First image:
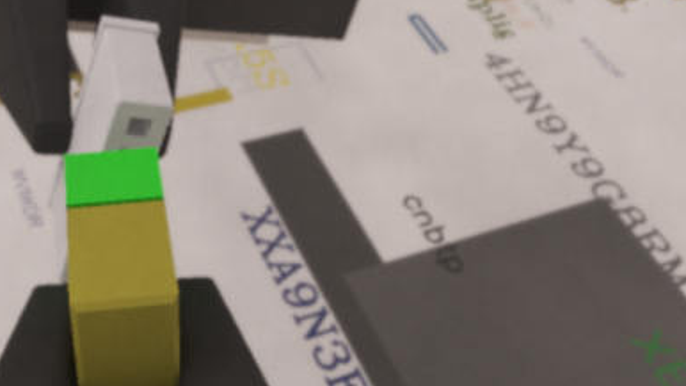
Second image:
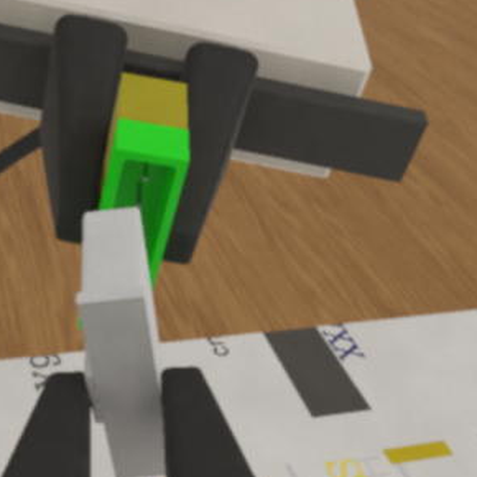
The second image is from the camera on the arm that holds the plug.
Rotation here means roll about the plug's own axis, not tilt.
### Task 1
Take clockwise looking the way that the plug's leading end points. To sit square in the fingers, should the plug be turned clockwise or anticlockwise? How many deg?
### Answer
5° clockwise

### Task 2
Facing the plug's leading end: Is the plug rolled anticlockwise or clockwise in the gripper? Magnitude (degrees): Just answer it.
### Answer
5° clockwise
